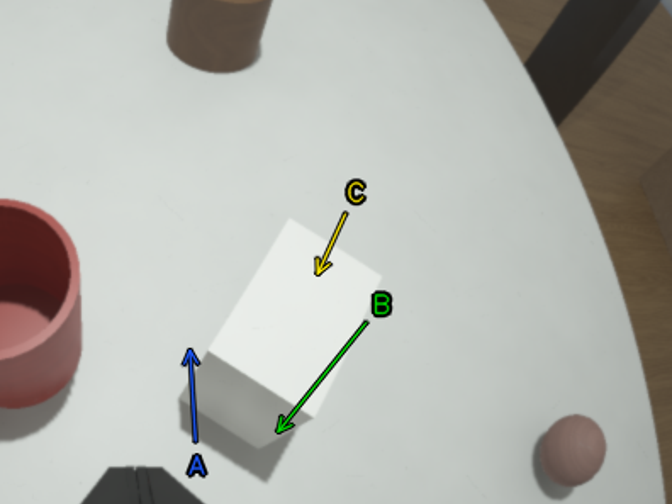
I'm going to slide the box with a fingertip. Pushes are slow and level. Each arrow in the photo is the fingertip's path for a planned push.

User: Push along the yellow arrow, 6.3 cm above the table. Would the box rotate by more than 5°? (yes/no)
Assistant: no
